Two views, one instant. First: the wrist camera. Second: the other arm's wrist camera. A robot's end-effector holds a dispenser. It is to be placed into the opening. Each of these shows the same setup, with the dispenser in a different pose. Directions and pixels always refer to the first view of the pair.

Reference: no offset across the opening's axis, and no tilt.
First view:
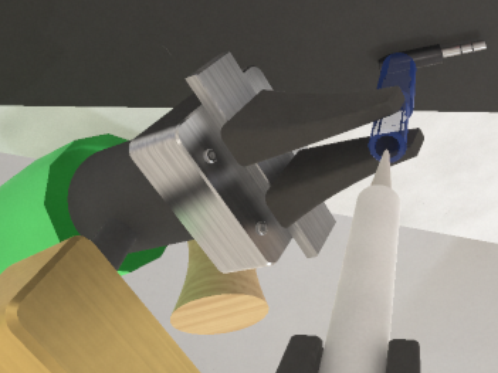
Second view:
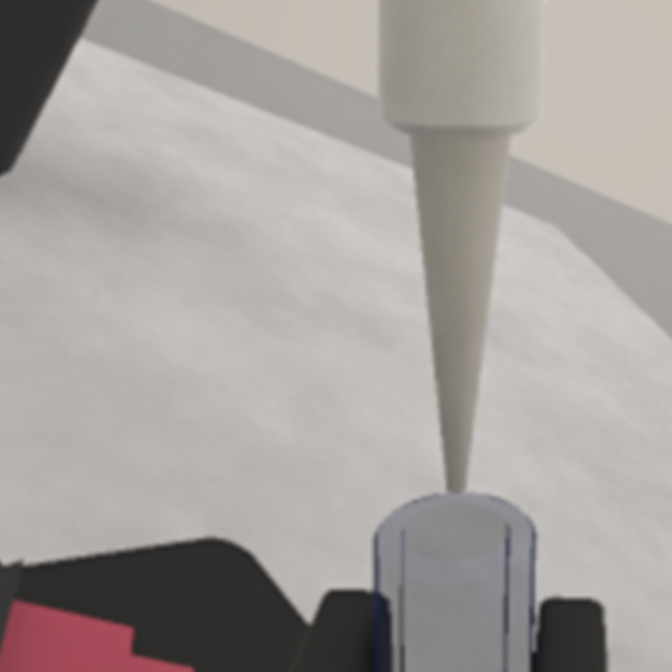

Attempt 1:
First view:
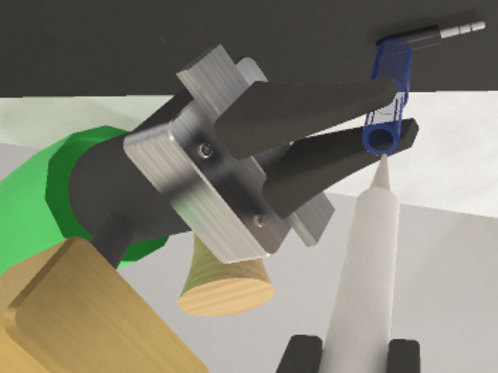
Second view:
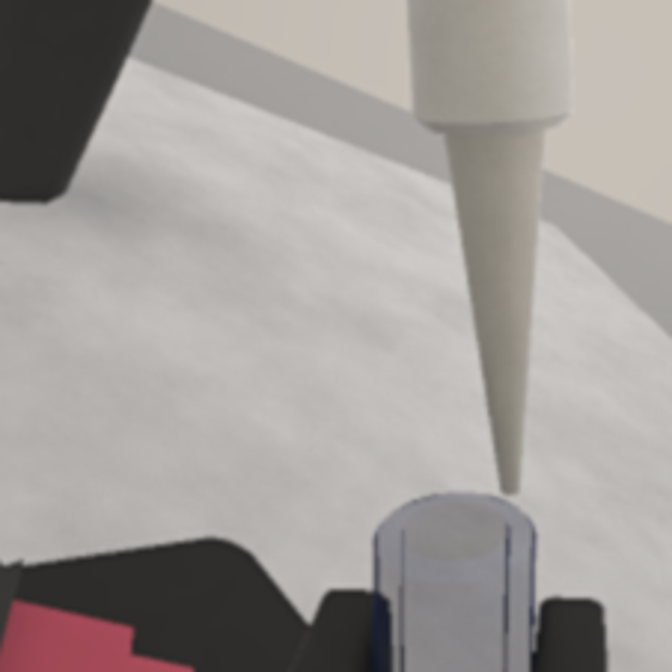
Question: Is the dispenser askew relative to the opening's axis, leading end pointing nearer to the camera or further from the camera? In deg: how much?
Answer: 4° further

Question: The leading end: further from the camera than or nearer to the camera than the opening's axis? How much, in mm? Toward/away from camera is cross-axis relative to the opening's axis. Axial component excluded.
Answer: 3.6 mm further

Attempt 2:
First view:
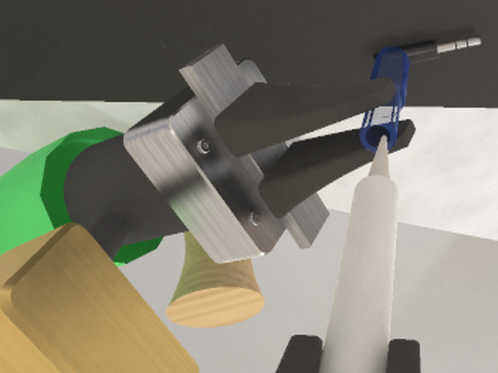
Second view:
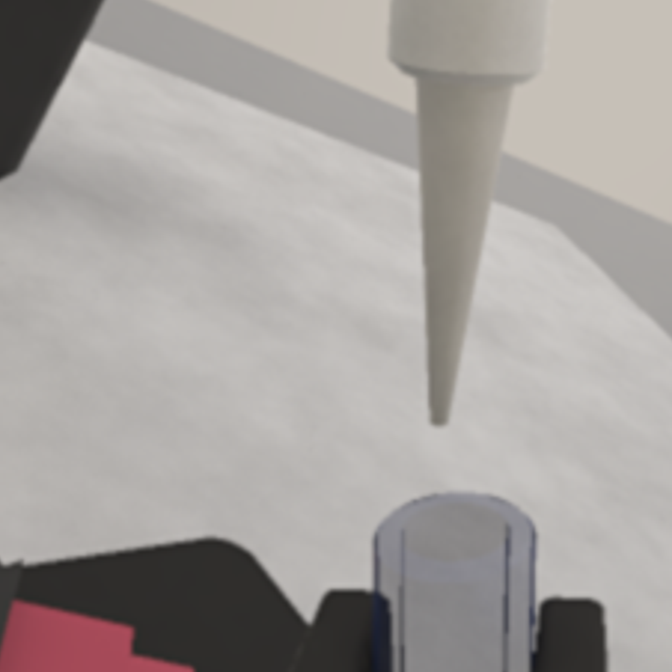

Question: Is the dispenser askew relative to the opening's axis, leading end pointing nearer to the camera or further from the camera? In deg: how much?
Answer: 4° nearer

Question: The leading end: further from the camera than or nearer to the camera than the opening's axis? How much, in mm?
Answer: 3.7 mm nearer

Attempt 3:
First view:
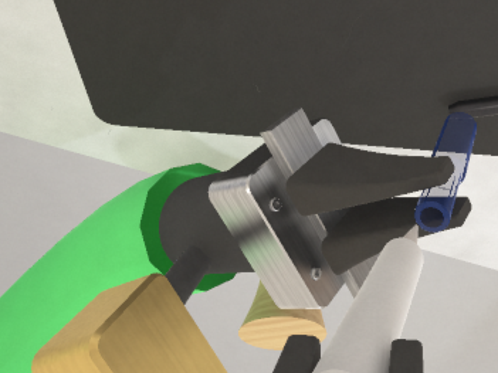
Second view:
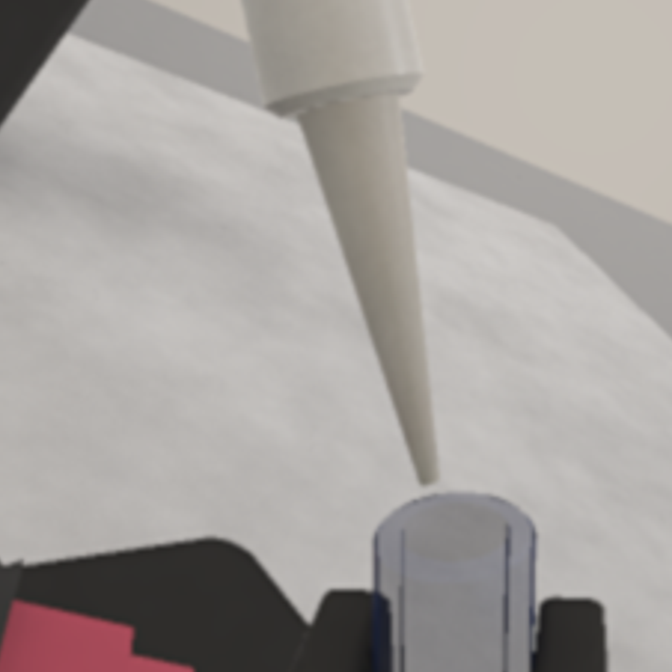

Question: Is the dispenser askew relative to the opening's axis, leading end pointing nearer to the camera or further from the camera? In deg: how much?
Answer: 18° further

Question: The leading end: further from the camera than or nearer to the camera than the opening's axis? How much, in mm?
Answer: 1.4 mm further
